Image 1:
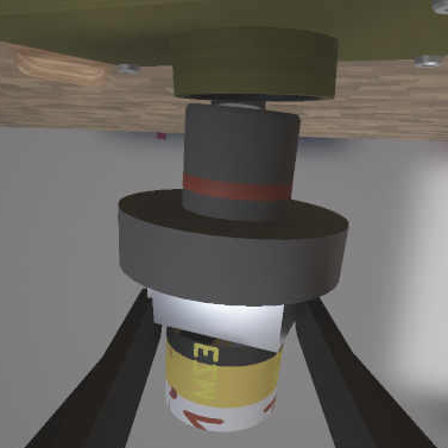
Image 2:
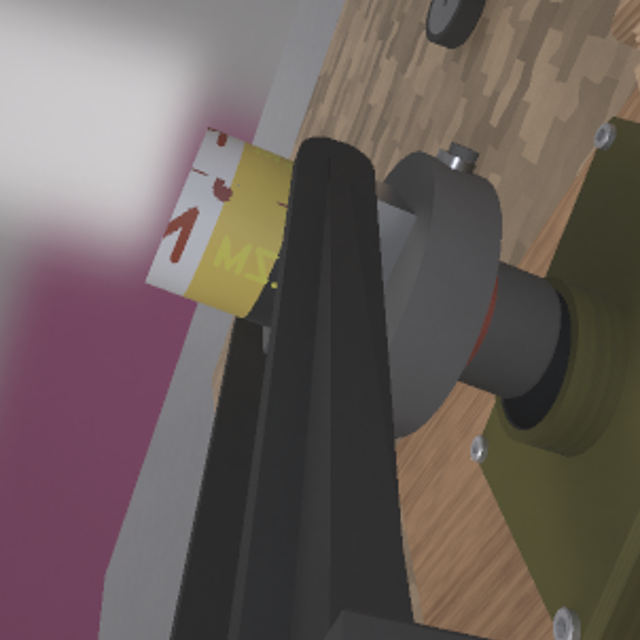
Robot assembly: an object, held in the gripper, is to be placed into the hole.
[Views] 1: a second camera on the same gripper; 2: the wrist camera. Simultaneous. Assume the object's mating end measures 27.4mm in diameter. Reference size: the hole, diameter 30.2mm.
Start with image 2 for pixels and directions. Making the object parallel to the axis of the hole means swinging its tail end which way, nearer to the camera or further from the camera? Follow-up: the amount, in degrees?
3° further
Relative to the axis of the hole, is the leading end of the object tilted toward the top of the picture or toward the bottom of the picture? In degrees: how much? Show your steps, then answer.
Leading end at (525, 338)
50 mm back along its center line: (317, 257)
If it were straight, that would be at (310, 272)
The difference has a component of 16.1 px toward the top of the picture
At about 4.79 px/mm, that's 16.1 / 4.79 = 3.4 mm
Its tail end leans asin(3.4 / 50) = 4° that way, so its leading end points toward the bottom of the picture
So: 4° down
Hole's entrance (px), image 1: (254, 98)
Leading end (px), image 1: (243, 109)
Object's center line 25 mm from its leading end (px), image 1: (235, 213)
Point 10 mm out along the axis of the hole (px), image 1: (253, 144)
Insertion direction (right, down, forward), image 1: [0.01, -0.93, -0.37]
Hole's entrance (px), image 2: (532, 357)
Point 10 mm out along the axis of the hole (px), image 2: (491, 344)
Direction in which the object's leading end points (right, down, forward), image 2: [0.91, 0.37, 0.16]
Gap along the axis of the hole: 2.4 mm
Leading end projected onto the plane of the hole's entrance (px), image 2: (535, 341)
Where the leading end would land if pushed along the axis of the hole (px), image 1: (244, 98)
